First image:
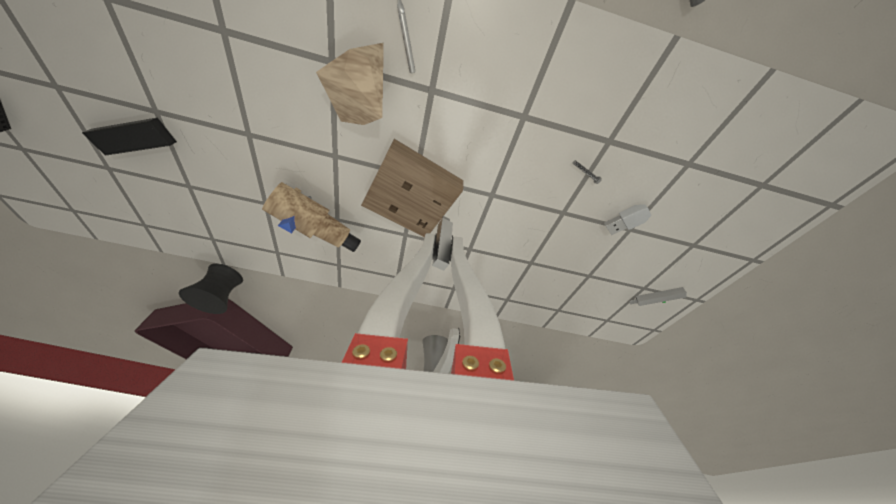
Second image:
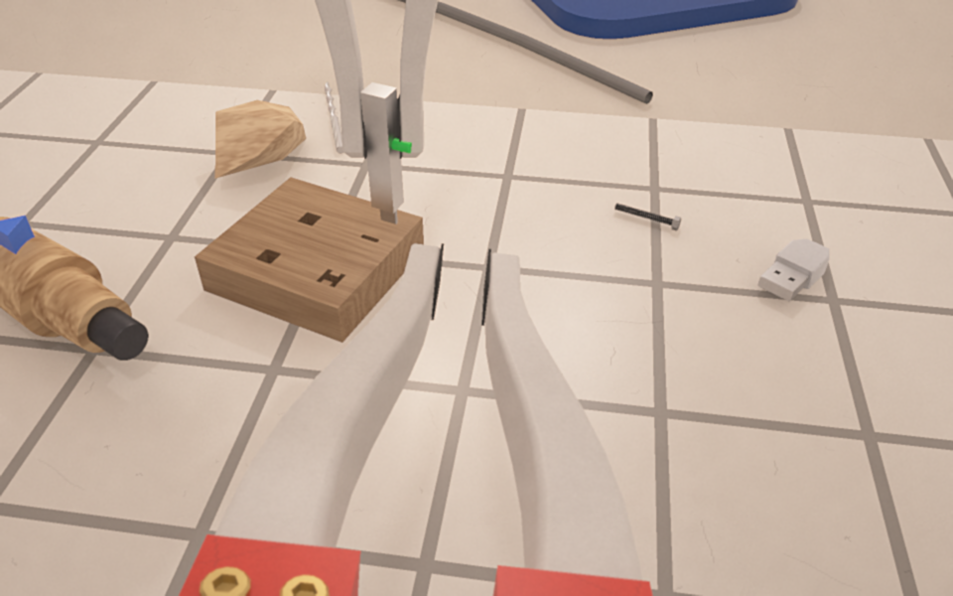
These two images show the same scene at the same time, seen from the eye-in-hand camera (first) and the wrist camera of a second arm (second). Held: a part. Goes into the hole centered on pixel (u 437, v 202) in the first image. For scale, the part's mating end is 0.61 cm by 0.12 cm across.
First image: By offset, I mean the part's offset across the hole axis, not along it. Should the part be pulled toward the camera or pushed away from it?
pulled

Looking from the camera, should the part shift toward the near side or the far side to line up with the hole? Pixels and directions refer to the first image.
Near side

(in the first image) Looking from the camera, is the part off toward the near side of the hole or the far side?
Far side

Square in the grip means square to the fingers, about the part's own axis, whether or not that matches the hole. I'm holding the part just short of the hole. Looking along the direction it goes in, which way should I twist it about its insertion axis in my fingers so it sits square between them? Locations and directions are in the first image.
Counterclockwise

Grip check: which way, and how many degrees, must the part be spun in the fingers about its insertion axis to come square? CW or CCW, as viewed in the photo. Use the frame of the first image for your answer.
CCW 24.9°

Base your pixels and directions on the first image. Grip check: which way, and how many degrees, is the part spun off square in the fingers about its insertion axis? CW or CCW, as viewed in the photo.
CW 24.9°

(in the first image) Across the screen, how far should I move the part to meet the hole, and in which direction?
8 mm to the left

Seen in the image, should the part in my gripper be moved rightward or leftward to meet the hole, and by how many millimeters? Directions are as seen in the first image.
Leftward, 8 mm

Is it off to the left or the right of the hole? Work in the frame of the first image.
right
